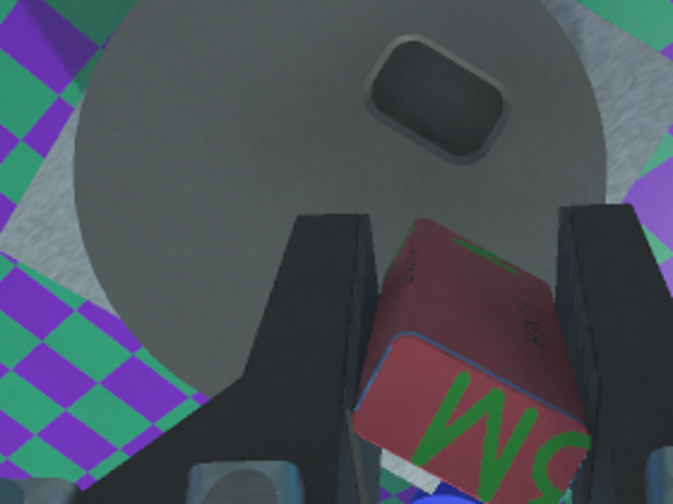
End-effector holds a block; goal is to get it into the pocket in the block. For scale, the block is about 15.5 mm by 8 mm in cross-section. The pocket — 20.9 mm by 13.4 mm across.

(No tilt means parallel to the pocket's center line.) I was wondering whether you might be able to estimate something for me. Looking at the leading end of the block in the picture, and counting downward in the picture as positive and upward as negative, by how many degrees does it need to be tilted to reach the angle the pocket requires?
-3°
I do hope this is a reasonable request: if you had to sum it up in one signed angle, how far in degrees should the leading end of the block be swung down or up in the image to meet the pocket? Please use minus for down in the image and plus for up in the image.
+3°
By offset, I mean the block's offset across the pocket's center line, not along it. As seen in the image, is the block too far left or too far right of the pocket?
Too far right
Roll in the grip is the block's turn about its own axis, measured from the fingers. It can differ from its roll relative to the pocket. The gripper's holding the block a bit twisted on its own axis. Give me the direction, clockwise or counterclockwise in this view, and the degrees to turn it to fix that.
Counterclockwise, 31°
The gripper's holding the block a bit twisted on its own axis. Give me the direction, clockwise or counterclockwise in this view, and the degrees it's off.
Clockwise, 31°
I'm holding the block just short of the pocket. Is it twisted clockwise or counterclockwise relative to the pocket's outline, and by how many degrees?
Counterclockwise, 3 degrees.
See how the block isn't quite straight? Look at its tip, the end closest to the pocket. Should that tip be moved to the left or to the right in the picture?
Left
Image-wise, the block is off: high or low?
Low
